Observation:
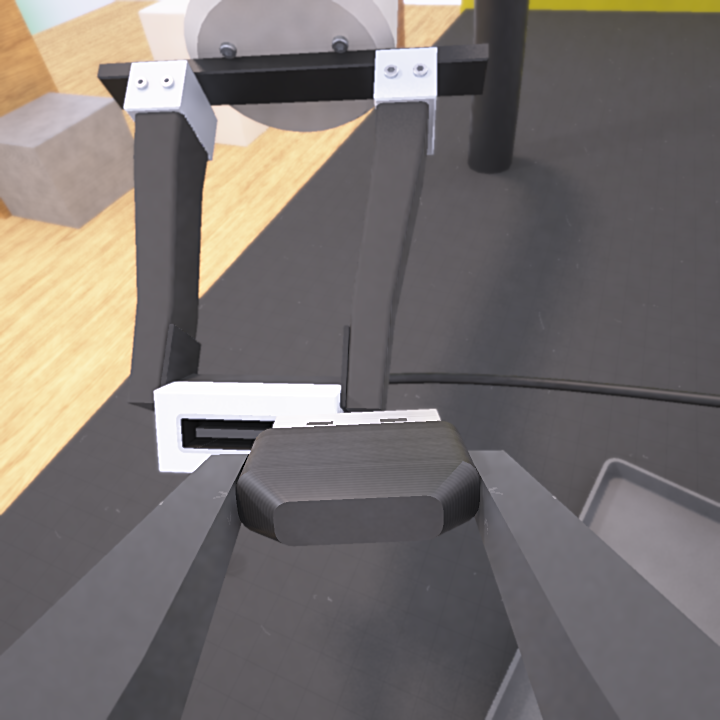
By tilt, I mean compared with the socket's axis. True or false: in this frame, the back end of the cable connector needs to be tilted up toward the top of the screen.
True
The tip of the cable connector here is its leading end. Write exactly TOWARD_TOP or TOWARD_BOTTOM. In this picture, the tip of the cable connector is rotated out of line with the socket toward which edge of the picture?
TOWARD_TOP
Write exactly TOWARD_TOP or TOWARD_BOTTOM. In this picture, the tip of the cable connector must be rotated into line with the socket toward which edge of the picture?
TOWARD_BOTTOM
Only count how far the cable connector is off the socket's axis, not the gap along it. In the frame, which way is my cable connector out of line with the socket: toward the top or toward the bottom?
top
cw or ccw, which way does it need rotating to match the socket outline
cw
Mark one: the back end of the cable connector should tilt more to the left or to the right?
left
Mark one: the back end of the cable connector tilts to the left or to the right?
right
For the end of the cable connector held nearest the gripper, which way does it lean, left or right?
right
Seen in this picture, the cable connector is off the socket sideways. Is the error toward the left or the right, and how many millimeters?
Toward the right, 29.4 mm
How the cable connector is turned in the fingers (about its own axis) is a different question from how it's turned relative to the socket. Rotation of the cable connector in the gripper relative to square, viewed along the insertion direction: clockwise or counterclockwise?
Counterclockwise
